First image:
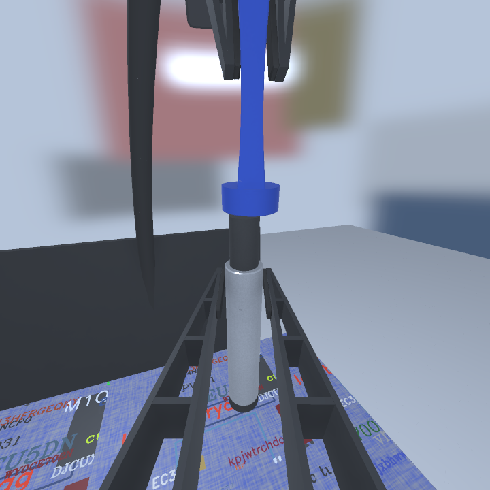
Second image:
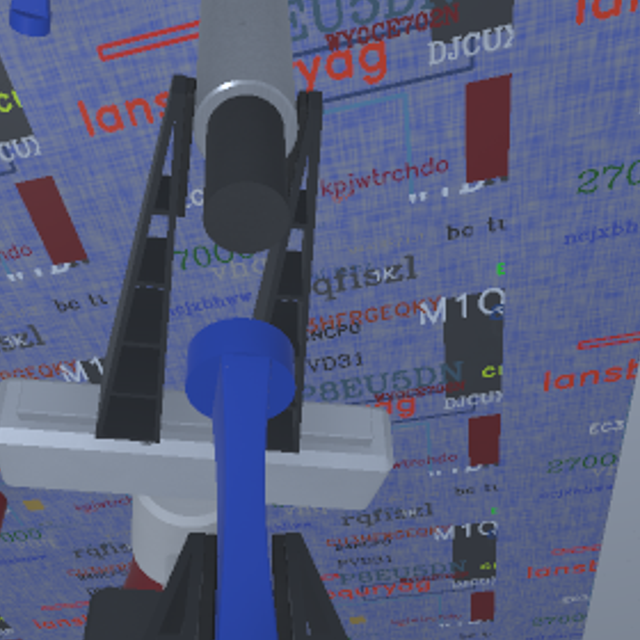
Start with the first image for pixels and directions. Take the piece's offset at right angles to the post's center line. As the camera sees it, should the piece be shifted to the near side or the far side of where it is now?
the far side

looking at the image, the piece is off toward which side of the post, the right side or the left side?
the right side

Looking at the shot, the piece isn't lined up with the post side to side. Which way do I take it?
Left
